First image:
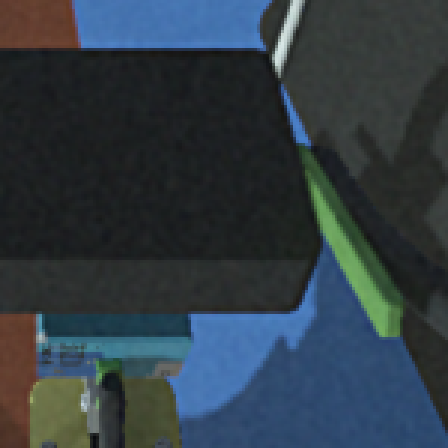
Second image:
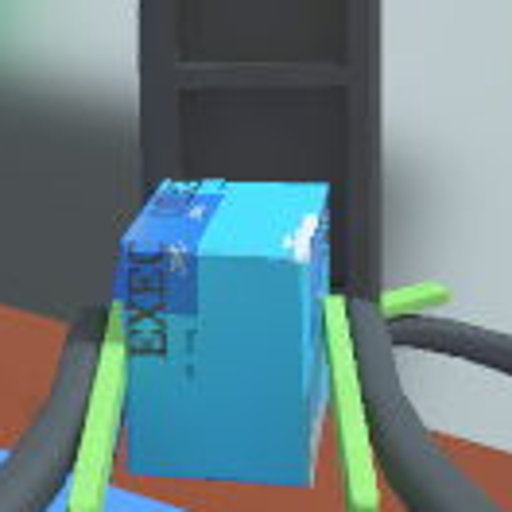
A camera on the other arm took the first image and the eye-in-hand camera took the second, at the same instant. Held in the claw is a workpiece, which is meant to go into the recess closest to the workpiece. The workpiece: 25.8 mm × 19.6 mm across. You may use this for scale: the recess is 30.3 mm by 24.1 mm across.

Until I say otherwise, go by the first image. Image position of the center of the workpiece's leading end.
(112, 281)
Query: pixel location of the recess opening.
(104, 206)
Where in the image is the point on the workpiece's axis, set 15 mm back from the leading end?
(106, 309)
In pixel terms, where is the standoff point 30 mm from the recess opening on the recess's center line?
(96, 304)
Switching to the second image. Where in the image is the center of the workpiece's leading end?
(248, 282)
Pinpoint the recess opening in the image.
(263, 190)
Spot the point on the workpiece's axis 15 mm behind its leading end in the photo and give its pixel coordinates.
(227, 336)
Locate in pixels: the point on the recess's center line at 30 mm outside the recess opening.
(267, 271)
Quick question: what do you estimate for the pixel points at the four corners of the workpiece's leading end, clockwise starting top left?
(173, 183), (322, 188), (322, 381), (177, 373)
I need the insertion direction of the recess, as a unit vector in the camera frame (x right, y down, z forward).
[-0.02, -0.13, 0.99]
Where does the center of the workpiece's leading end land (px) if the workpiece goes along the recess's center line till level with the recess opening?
(247, 209)
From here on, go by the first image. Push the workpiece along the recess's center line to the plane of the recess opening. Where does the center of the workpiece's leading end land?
(122, 192)
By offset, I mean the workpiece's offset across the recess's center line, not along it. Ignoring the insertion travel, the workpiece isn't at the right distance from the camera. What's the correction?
Bring it closer to the camera.
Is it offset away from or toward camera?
Away
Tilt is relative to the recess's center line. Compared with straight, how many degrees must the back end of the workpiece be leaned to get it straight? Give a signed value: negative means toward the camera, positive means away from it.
-9°
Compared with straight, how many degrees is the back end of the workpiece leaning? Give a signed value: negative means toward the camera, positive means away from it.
+9°
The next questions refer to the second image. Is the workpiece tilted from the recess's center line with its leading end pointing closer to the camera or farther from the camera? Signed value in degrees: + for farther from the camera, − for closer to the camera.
0
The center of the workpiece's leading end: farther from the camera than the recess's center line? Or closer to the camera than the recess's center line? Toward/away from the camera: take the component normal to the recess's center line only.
Farther
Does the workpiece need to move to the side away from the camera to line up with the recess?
No
